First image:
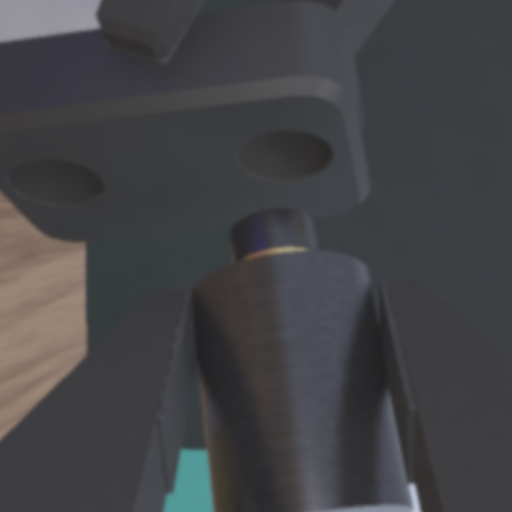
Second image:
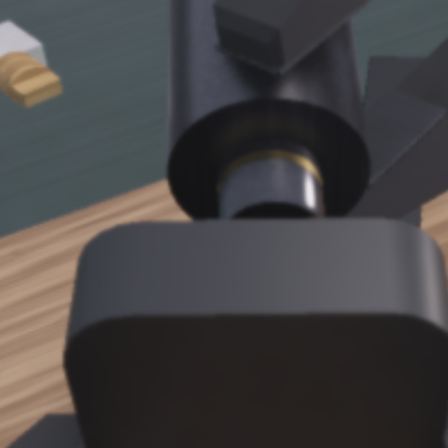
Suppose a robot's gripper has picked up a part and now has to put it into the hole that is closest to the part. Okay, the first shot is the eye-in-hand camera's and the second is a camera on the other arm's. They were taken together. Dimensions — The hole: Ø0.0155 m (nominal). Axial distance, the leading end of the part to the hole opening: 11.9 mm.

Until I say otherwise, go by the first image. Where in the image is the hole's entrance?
[285, 157]
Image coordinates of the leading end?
[271, 227]
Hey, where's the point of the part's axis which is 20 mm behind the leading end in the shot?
[289, 346]
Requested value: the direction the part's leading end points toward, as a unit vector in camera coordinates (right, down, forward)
[-0.14, -0.90, 0.41]
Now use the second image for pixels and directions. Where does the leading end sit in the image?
[272, 235]
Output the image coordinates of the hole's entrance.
[285, 286]
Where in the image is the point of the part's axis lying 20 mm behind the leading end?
[266, 126]
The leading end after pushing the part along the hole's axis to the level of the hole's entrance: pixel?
[273, 302]
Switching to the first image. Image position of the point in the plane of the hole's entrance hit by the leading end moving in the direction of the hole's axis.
[269, 164]
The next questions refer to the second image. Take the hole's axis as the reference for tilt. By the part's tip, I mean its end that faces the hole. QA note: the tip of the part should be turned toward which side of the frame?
Left
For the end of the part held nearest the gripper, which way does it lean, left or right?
left
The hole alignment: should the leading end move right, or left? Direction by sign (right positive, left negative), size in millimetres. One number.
1.5
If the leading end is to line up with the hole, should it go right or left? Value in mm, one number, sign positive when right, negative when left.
1.5
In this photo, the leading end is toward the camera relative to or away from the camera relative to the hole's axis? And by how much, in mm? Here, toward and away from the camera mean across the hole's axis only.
away, 2.8 mm
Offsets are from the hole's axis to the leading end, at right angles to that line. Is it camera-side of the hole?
No.
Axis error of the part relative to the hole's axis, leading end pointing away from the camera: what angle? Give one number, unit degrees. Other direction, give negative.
6
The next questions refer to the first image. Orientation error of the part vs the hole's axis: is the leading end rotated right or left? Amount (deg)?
left, 6°
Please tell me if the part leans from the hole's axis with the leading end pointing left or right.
left
